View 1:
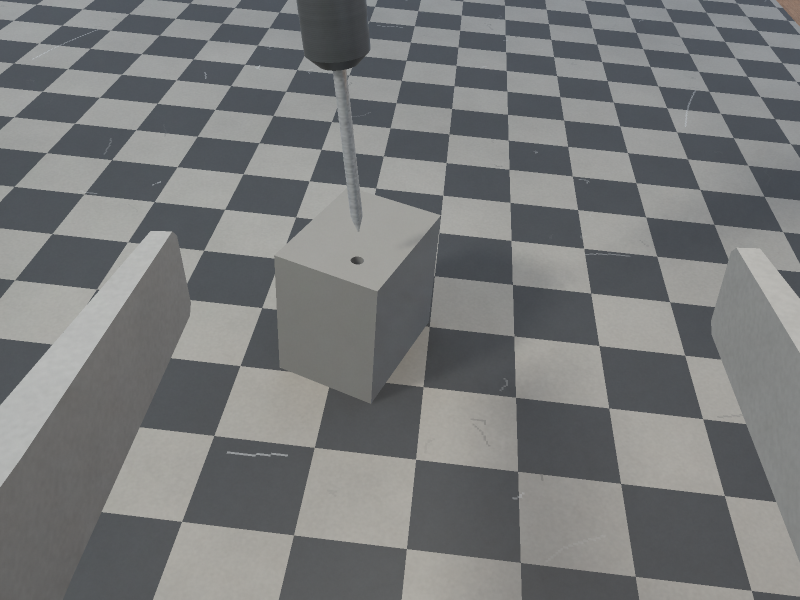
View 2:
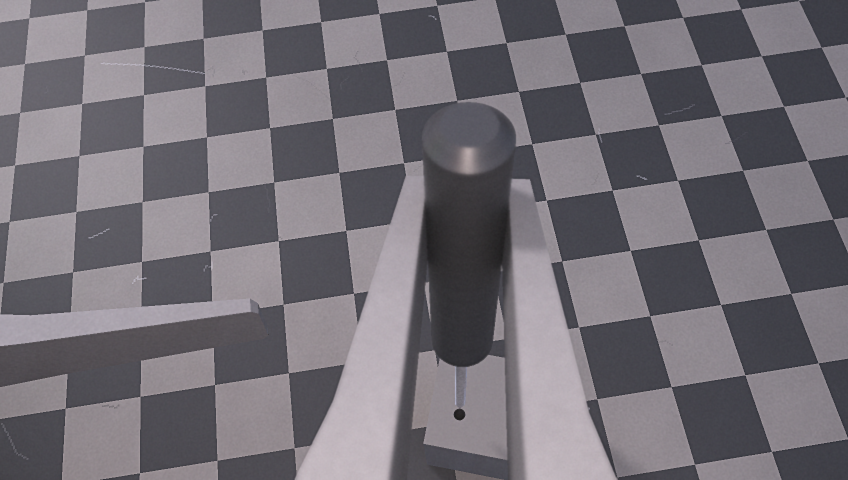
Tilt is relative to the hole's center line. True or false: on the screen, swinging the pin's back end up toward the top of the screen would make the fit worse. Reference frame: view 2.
True
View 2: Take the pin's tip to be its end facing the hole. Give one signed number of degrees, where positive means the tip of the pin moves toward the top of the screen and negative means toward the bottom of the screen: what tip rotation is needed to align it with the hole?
7.8
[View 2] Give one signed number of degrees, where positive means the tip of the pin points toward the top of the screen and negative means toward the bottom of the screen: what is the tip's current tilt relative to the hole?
-7.8
